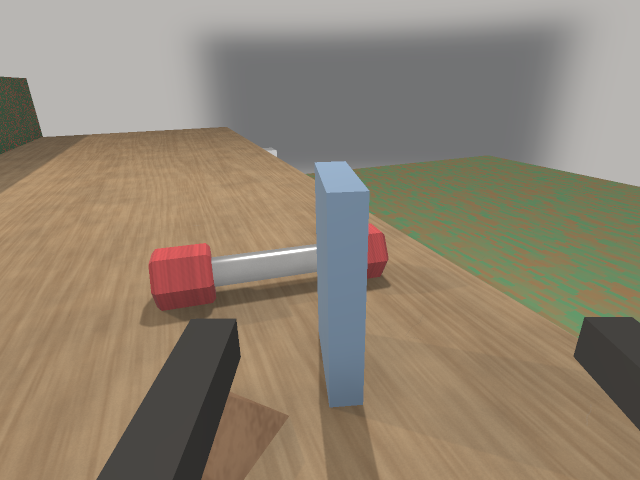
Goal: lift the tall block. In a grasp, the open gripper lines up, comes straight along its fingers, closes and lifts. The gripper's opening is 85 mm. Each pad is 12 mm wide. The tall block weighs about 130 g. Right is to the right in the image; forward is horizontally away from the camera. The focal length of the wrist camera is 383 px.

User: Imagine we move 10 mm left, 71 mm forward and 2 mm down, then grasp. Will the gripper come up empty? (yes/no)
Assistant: yes

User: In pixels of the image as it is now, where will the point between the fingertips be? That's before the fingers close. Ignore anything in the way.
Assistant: (346, 237)

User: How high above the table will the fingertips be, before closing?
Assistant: 98 mm

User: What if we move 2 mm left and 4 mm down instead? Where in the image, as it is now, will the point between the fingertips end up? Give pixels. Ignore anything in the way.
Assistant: (395, 347)

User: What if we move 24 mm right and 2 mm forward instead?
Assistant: (497, 327)

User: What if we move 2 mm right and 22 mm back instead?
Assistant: (438, 399)

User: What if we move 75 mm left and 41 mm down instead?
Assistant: (142, 452)

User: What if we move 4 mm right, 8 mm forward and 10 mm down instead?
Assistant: (411, 346)

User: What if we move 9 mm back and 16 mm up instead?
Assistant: (418, 298)

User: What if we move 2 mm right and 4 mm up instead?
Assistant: (415, 320)
